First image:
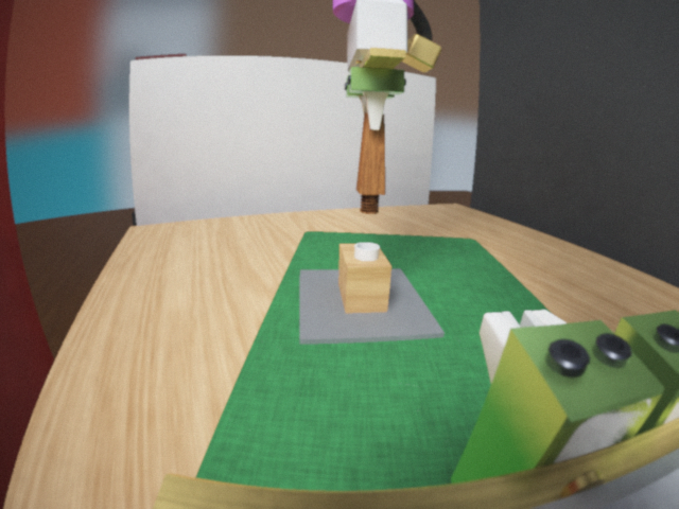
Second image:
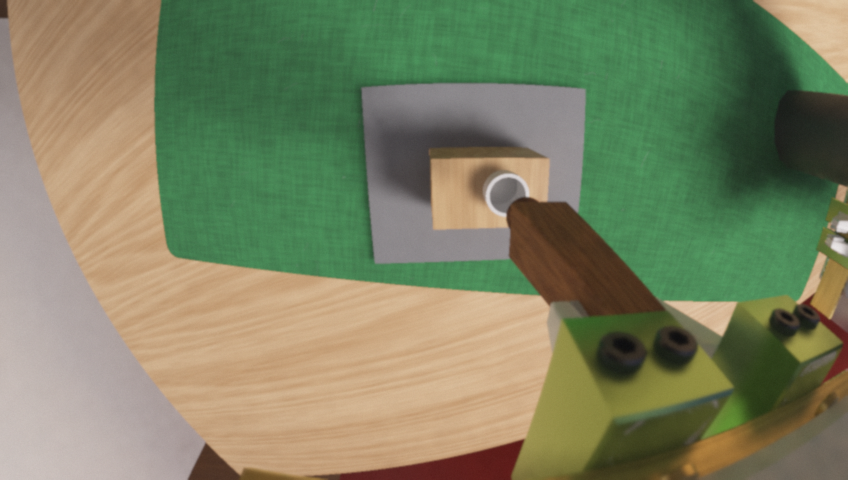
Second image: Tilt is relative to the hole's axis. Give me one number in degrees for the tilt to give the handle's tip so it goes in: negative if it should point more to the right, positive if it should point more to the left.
-2.1°
